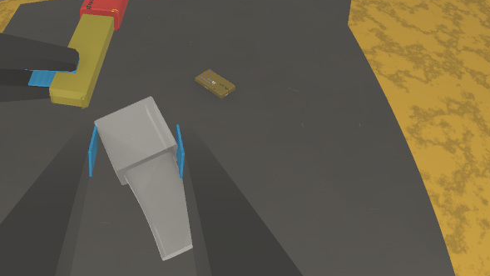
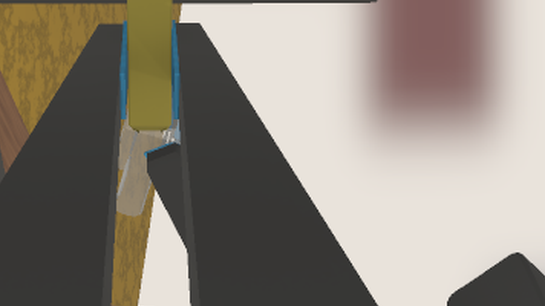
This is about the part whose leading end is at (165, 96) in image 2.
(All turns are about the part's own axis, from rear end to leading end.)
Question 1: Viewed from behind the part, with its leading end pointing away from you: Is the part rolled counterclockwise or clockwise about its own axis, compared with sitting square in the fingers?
counterclockwise

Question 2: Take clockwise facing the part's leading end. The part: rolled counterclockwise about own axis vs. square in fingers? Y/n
no
